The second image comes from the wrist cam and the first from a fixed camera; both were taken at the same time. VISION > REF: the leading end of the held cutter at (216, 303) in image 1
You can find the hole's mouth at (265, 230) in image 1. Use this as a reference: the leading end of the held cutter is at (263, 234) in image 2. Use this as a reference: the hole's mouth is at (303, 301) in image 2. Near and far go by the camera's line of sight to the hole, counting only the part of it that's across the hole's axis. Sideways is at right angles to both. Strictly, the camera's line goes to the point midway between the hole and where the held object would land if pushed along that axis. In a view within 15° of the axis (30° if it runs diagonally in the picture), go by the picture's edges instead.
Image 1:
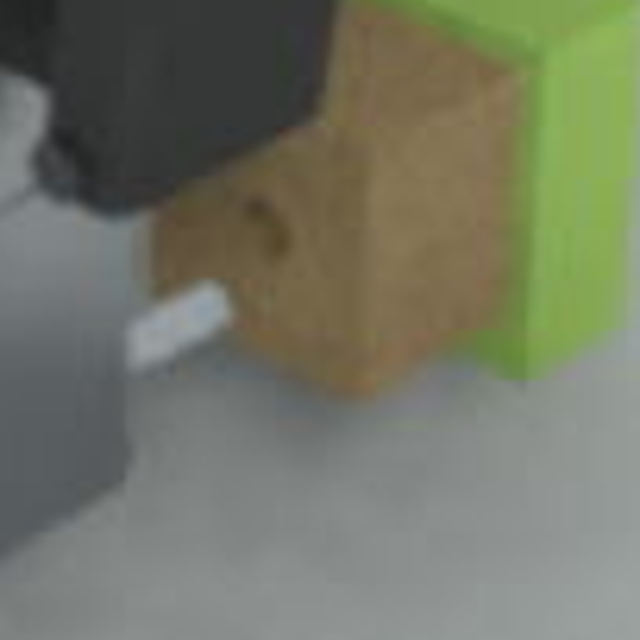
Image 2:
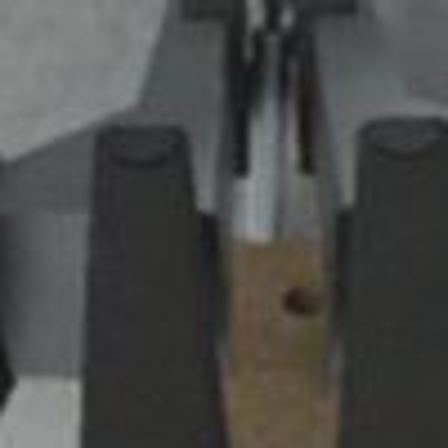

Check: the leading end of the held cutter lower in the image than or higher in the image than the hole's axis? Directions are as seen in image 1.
Lower

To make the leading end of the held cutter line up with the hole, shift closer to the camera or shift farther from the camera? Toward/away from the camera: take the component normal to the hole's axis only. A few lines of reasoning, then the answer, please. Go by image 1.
Image 1: leading end at (216, 303), hole at (265, 230)
Image 2: leading end at (263, 234), hole at (303, 301)
Let g be the gap along the axis, d the offset away from image 1's camera, and s the offset downward in image 1
s ≈ 3.2 mm
In image 1 it looks 6.2 mm out along the axis: 0.78 g + 0.62 d = 6.2
In image 2 it looks -4.6 mm across the axis (right is positive): 0.73 d - 0.68 s = -4.6
Solving: g = 10.6 mm, d = -3.3 mm
Final answer: Farther
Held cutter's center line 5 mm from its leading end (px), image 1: (169, 328)
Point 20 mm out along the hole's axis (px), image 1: (92, 326)
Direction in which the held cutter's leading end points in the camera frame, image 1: [0.65, -0.34, 0.68]
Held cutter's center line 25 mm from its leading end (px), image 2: (271, 43)
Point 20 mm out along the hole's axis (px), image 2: (301, 170)
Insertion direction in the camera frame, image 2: [0.03, 0.90, 0.43]
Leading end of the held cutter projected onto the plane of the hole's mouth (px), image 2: (266, 301)
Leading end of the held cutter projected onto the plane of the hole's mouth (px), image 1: (306, 252)

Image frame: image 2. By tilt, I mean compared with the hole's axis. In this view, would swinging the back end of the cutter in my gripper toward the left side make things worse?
No

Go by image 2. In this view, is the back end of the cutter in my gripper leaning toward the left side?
No
